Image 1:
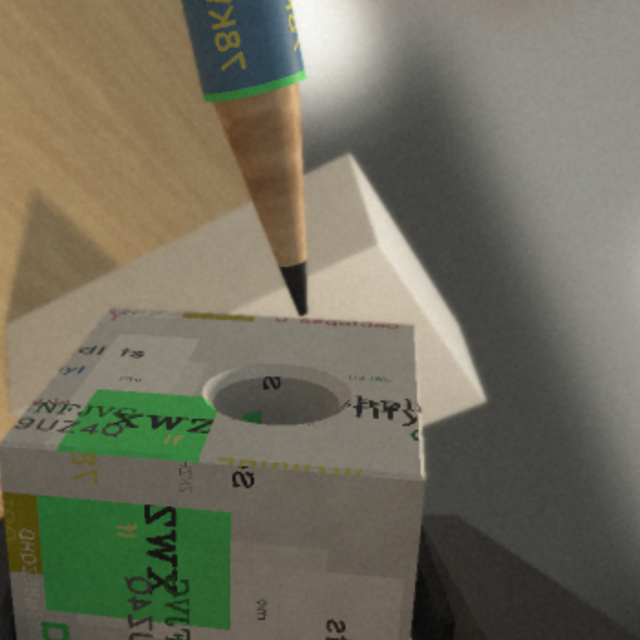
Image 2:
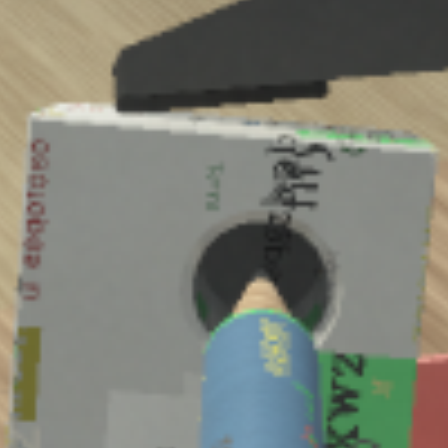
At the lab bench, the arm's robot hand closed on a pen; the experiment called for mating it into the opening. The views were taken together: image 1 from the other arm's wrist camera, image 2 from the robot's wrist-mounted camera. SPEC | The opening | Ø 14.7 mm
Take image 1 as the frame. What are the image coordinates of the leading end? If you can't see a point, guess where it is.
(303, 314)

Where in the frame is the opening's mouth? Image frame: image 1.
(276, 392)

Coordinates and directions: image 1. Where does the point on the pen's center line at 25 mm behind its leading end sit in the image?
(254, 87)

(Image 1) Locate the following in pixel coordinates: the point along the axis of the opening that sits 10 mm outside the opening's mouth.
(278, 310)

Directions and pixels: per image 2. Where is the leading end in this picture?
(260, 274)

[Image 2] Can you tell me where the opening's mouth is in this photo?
(260, 291)

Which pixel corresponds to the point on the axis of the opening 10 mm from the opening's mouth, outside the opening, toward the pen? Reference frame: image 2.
(261, 301)

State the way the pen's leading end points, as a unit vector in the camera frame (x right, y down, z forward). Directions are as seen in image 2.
[0.00, -0.40, 0.92]

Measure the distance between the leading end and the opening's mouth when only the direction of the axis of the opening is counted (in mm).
9.6 mm

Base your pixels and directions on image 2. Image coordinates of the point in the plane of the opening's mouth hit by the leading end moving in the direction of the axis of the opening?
(260, 265)

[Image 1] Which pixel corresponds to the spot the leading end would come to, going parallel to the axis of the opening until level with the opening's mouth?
(300, 393)

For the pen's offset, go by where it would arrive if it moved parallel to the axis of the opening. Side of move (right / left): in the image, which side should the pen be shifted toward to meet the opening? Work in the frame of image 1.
Left

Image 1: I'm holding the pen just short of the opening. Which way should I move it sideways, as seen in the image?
Left.

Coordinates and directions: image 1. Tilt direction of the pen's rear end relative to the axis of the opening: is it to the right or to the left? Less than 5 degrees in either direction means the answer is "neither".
Left

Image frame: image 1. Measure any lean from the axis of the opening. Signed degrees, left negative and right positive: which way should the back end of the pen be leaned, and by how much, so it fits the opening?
+13°
